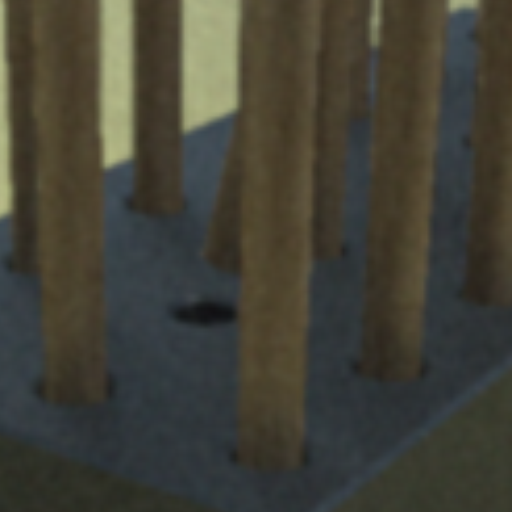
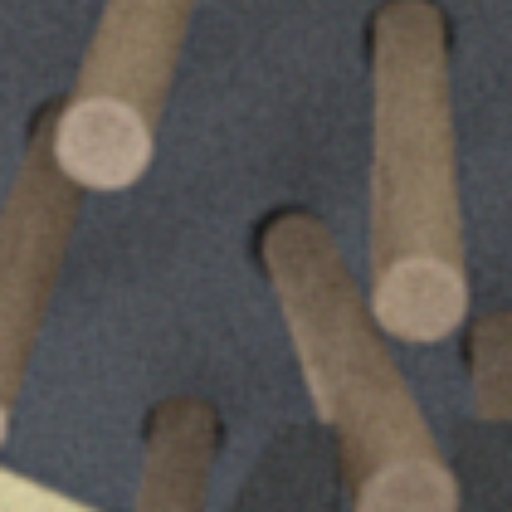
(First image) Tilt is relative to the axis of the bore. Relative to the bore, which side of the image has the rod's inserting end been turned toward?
Left
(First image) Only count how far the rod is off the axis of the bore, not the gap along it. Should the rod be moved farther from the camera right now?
Yes
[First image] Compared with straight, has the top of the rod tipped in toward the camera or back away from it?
It has tipped 8.7 degrees in toward the camera.
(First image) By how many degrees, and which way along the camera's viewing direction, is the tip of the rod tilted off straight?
8.7° away from the camera
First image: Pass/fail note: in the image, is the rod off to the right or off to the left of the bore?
Off to the right
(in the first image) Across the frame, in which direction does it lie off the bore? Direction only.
right
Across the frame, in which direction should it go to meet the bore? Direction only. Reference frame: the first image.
left
